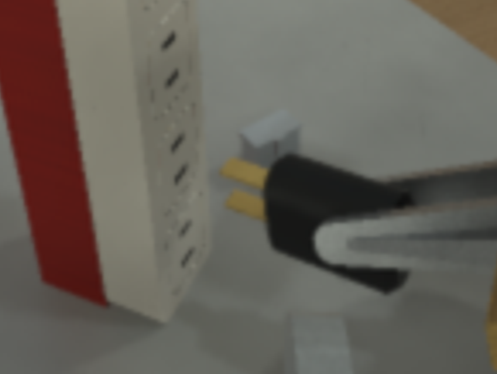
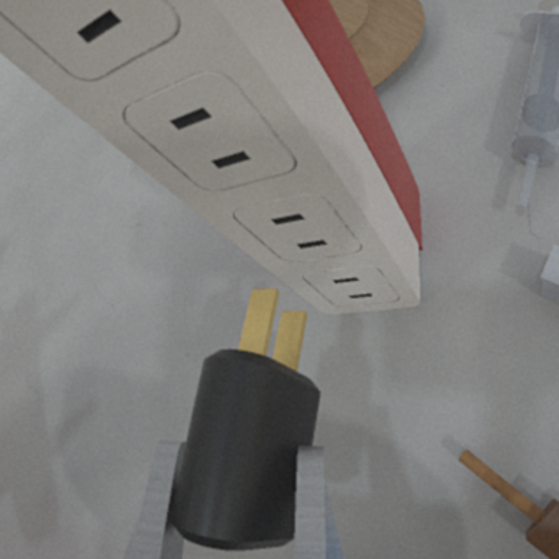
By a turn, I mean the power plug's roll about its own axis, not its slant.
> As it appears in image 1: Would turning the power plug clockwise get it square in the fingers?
yes
